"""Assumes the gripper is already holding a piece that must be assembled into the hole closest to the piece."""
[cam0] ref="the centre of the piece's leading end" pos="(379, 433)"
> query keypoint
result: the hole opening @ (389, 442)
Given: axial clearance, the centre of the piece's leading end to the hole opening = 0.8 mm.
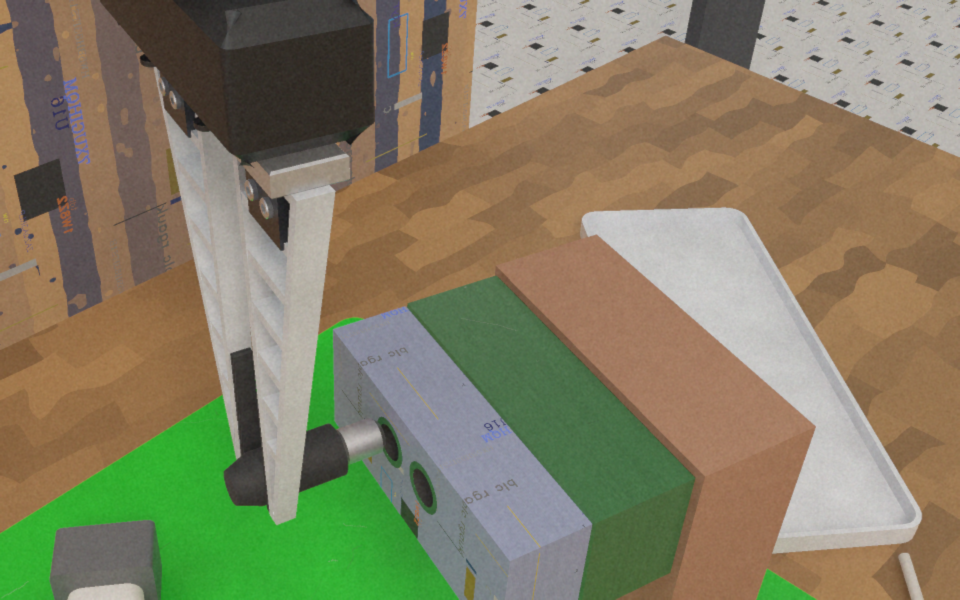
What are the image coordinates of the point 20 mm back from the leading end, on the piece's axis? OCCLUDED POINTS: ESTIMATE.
(317, 456)
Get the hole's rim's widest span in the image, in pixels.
40
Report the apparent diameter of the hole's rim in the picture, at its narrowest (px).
13
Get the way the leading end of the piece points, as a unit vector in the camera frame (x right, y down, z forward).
[0.86, -0.28, 0.44]
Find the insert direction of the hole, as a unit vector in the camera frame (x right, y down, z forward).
[0.85, -0.28, 0.44]
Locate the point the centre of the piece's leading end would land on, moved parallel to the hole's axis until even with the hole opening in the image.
(382, 432)
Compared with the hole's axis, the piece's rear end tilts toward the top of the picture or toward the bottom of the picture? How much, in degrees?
0 degrees
